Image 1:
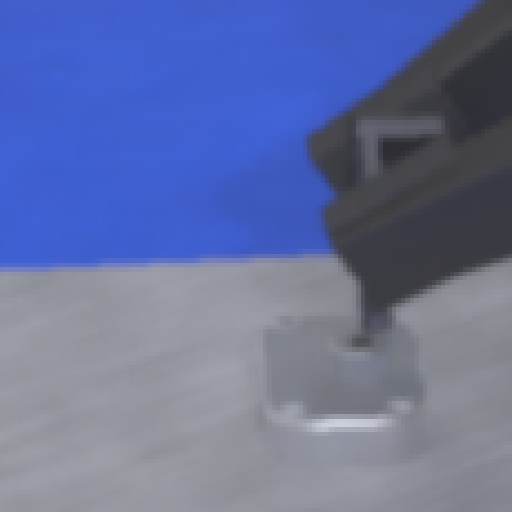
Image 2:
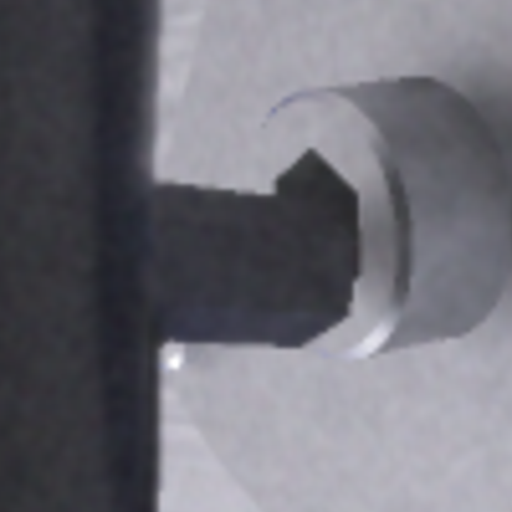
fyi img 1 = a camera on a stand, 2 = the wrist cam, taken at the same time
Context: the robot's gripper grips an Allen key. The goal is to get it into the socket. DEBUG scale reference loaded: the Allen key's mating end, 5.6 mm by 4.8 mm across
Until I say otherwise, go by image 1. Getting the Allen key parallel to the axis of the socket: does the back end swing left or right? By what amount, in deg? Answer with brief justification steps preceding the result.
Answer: Tip at (375, 331)
30 mm back along its center line: (370, 166)
If it were straight, that would be at (372, 176)
The difference has a component of 1.2 px left
At about 5.6 px/mm, that's 1.2 / 5.6 = 0.2 mm
Its back end leans asin(0.2 / 30) = 0° that way
So: 0°

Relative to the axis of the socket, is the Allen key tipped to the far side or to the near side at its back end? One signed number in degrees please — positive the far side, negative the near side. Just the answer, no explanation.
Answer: 16
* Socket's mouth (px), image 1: (360, 342)
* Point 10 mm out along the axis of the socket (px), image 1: (359, 291)
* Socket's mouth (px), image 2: (316, 227)
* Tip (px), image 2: (313, 274)
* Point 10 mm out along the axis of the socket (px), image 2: (96, 265)
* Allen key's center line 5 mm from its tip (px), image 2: (216, 266)
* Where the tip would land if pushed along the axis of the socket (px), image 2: (354, 266)
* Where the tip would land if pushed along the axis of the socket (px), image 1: (375, 341)

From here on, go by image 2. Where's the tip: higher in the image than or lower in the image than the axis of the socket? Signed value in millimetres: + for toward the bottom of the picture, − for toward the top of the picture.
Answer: 1.8

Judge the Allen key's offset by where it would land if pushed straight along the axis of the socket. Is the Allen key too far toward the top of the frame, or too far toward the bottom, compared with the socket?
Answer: Too far toward the bottom
